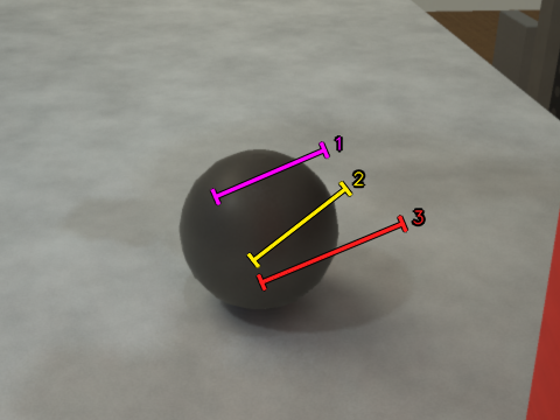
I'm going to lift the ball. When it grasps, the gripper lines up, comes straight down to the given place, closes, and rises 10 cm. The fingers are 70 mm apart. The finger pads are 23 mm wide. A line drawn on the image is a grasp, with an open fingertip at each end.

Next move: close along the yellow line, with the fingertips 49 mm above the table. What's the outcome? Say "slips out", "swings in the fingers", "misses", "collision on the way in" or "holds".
slips out
